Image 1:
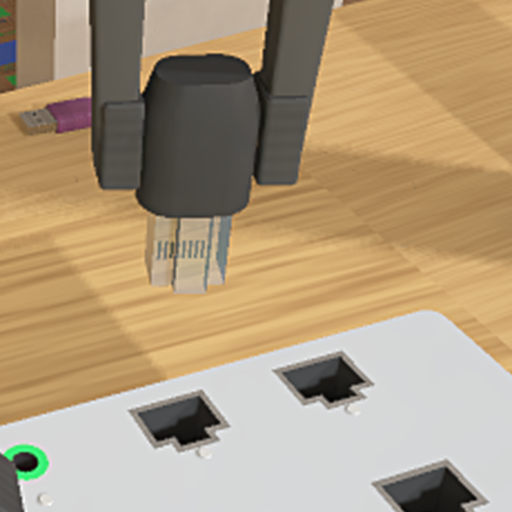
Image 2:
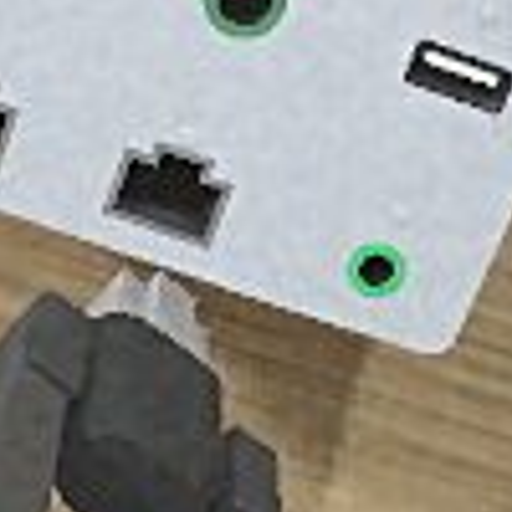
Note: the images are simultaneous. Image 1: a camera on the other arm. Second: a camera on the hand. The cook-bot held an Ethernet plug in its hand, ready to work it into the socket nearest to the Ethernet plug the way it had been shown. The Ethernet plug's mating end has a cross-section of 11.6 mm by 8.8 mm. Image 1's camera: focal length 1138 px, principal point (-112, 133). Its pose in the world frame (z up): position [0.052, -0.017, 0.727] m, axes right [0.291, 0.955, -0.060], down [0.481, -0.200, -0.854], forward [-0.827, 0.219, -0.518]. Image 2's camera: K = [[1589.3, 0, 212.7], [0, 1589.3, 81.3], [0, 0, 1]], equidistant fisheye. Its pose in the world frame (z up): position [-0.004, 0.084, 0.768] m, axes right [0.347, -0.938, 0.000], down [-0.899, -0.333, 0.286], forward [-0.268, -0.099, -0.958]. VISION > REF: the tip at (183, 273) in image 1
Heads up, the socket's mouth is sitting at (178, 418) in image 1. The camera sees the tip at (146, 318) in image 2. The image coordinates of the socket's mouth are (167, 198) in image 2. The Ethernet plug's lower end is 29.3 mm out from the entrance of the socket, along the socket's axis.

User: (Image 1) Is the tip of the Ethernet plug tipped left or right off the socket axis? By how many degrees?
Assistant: 0.0°
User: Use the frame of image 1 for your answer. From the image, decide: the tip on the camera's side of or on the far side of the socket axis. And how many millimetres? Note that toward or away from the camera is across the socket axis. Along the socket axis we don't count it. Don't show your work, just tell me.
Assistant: 3.1 mm to the far side
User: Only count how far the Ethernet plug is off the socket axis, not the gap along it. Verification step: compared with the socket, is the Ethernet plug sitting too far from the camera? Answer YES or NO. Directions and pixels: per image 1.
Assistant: YES
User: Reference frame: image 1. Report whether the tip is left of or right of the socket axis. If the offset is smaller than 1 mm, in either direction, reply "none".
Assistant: Left
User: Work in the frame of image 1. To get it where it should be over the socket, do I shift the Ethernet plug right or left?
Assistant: right
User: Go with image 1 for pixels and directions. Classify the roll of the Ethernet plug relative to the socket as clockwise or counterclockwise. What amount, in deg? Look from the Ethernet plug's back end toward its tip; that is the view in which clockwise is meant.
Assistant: 19.2° clockwise
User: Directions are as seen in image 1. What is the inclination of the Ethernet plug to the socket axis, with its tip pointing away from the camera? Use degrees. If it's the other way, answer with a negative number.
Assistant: 0.0
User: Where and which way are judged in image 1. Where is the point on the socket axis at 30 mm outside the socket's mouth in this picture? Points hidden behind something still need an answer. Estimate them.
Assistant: (192, 282)
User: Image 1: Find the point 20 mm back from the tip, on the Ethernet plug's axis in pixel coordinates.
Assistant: (193, 170)
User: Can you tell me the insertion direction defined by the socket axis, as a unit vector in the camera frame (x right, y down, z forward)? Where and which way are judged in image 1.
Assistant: [0.06, 0.85, 0.52]
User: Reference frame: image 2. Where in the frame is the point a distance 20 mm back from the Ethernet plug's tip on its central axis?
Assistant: (139, 404)
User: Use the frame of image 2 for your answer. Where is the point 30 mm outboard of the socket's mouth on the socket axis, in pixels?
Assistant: (160, 296)
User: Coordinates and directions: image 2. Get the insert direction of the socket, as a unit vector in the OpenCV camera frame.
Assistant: [0.00, -0.29, 0.96]
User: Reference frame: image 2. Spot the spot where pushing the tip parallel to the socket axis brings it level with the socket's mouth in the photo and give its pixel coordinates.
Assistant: (155, 221)
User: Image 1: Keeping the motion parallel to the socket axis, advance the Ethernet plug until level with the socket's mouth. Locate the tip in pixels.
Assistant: (171, 404)
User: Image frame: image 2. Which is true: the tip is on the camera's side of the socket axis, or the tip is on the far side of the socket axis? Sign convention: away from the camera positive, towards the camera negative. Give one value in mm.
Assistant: 3.2
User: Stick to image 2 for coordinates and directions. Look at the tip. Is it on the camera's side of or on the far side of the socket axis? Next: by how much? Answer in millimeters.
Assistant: 3.2 mm to the far side
